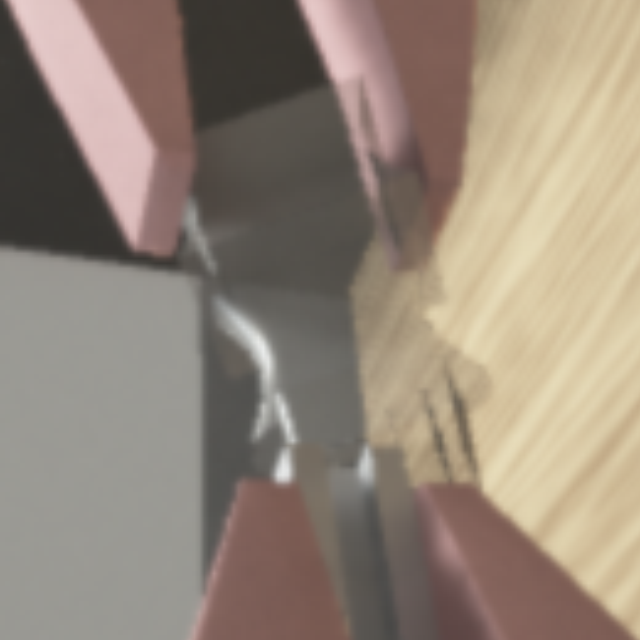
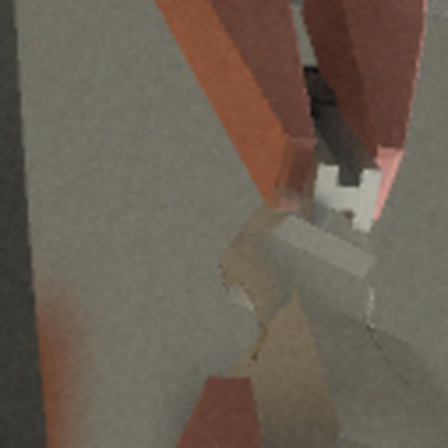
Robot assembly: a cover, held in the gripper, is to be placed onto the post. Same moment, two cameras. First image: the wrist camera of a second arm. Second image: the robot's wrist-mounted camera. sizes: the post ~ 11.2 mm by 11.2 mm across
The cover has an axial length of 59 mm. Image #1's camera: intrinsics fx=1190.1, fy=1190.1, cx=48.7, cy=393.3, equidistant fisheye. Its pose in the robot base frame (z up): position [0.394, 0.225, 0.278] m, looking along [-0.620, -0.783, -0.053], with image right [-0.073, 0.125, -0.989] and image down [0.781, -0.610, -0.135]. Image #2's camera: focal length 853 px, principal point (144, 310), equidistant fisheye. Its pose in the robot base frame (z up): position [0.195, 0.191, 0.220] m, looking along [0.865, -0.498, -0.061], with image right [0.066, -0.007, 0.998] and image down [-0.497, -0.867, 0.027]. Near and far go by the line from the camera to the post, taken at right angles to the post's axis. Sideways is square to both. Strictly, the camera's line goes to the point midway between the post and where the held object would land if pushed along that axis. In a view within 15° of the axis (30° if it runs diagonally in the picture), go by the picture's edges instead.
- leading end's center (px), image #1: (395, 487)
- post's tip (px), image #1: (331, 479)
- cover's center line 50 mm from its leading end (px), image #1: (292, 210)
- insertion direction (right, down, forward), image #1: [-0.01, 0.79, -0.62]
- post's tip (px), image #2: (345, 198)
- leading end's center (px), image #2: (290, 243)
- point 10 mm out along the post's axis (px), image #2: (358, 222)
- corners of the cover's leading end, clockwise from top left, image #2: (276, 180), (363, 225), (301, 300), (216, 262)
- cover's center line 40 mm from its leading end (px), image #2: (345, 414)
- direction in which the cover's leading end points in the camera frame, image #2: [-0.06, -0.63, 0.78]
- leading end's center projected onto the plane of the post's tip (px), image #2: (286, 233)
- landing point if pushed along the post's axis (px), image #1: (401, 521)
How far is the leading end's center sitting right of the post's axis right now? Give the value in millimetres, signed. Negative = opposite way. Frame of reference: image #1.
6.1
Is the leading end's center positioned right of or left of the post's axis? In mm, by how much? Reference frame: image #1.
right, 6.1 mm
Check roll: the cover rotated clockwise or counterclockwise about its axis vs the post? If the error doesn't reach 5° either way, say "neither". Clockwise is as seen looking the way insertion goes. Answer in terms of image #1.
clockwise
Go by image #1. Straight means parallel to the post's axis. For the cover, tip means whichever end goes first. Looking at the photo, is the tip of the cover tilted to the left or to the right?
To the right.
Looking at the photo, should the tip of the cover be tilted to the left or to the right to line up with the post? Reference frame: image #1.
To the left.
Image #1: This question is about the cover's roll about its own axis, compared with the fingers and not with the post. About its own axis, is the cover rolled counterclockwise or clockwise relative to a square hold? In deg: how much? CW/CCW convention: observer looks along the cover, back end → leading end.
clockwise, 28°
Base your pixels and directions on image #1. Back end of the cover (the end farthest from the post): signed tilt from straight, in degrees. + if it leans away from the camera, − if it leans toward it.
7°
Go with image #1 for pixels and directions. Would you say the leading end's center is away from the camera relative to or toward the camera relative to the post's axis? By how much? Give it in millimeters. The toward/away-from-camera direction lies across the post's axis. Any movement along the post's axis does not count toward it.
away, 10.2 mm
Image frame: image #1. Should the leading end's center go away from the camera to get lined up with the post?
no
